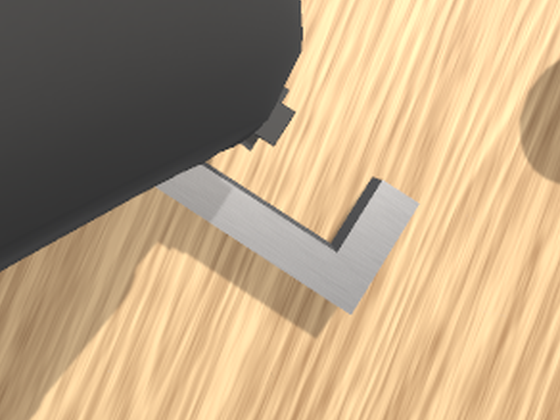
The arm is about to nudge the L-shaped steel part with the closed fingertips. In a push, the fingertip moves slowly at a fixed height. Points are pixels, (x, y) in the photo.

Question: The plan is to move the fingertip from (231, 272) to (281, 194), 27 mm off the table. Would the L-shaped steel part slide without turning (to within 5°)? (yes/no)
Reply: no
